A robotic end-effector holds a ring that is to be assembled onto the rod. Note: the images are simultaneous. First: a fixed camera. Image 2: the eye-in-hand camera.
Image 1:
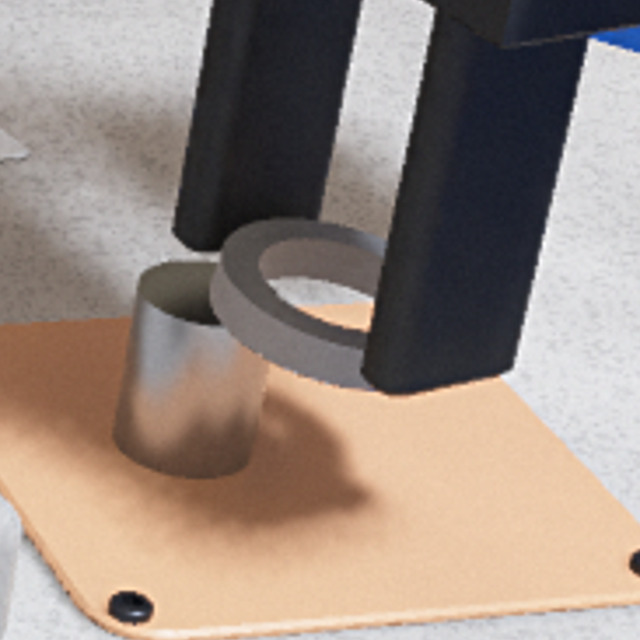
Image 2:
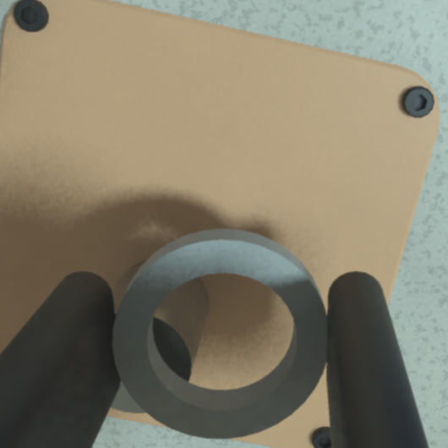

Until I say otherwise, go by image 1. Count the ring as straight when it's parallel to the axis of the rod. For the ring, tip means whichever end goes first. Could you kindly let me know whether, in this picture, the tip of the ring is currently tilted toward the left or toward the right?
The tip is tilted toward the left.
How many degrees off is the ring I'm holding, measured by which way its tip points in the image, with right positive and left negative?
-6°
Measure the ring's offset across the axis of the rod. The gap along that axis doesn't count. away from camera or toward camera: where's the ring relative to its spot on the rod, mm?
toward camera, 6.3 mm
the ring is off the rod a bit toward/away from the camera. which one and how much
toward, 6.3 mm
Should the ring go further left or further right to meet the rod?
left
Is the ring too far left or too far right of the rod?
right
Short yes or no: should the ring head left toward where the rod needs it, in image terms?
Yes
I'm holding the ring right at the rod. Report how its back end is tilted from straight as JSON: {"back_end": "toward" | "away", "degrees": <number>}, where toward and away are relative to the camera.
{"back_end": "toward", "degrees": 2}
